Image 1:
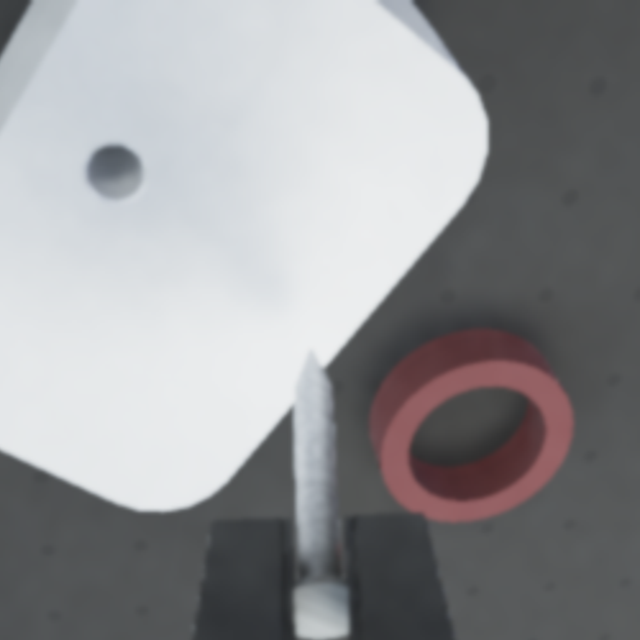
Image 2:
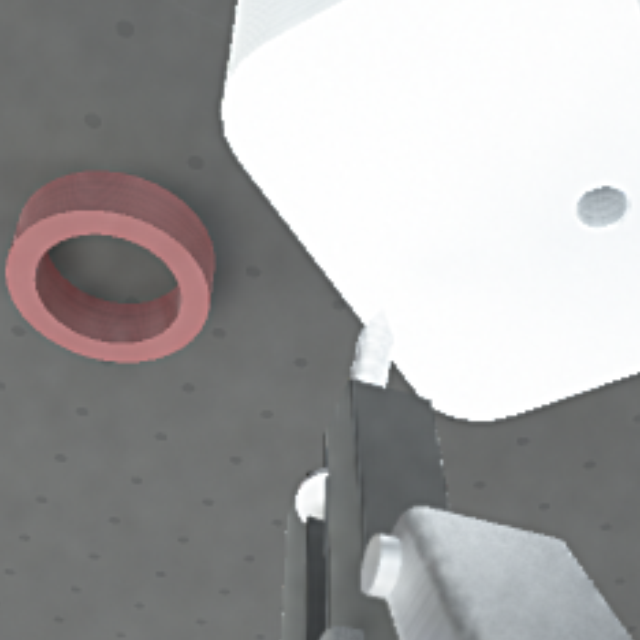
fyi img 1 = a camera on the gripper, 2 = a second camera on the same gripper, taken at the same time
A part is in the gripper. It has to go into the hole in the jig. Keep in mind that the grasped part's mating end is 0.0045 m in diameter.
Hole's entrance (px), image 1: (115, 174)
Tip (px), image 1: (311, 350)
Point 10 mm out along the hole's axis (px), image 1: (121, 215)
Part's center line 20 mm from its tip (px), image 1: (316, 471)
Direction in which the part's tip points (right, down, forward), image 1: [-0.03, -0.82, 0.57]
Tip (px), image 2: (382, 310)
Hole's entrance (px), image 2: (601, 209)
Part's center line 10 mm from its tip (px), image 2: (373, 352)
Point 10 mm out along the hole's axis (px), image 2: (611, 262)
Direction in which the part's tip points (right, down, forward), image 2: [0.13, -0.68, 0.72]
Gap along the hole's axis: 6 mm
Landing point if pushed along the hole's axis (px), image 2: (382, 278)
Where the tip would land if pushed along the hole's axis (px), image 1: (302, 324)
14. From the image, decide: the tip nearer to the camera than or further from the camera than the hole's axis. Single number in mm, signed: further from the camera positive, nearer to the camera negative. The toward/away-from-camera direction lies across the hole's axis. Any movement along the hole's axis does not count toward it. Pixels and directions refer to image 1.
+24
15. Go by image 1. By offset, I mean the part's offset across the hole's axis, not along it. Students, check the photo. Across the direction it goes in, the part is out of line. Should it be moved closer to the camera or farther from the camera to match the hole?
Closer
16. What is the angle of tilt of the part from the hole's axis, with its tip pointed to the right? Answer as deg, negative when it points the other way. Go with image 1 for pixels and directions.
+9.5
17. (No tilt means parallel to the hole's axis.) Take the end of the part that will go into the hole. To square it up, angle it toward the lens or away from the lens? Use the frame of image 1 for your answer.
Away from the lens
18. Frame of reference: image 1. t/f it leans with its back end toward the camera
false
